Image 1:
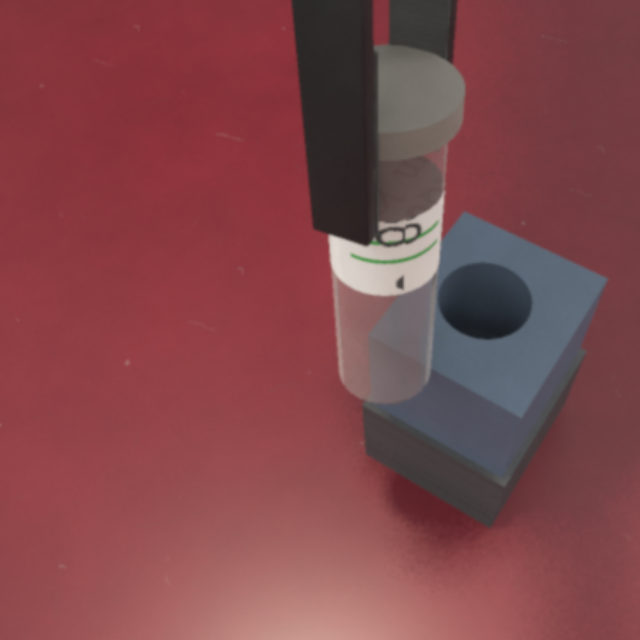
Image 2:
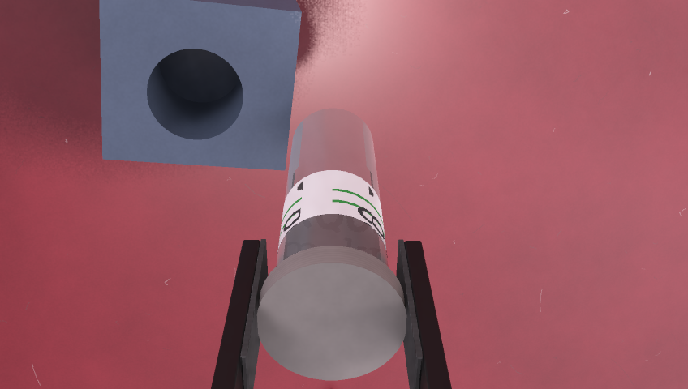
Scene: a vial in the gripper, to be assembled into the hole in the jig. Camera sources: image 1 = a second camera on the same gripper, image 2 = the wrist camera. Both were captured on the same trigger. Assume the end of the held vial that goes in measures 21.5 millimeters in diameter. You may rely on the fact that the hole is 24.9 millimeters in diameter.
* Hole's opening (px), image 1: [484, 299]
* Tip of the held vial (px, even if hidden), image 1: [384, 369]
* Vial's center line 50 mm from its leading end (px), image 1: [385, 200]
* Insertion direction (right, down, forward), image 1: [0.01, 0.51, 0.86]
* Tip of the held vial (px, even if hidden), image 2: [332, 144]
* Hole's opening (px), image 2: [195, 95]
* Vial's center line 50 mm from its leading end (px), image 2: [332, 249]
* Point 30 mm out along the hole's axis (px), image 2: [188, 135]
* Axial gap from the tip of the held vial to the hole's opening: 8.9 mm
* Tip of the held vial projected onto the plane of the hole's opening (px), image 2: [328, 132]
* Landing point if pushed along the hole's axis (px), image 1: [385, 388]
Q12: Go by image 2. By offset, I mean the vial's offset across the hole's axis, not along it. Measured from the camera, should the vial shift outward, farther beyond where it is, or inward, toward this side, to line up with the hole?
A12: Inward
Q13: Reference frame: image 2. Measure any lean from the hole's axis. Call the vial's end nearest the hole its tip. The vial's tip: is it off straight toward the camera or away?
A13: Toward, by 3°.
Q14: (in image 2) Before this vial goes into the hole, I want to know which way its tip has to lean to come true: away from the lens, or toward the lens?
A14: Away from the lens
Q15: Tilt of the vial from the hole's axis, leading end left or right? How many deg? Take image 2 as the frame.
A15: Right, 8°
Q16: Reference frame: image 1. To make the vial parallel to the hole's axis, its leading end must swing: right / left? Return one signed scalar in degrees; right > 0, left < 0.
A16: -1
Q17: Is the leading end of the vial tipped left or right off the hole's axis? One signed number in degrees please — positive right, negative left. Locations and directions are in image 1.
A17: 1
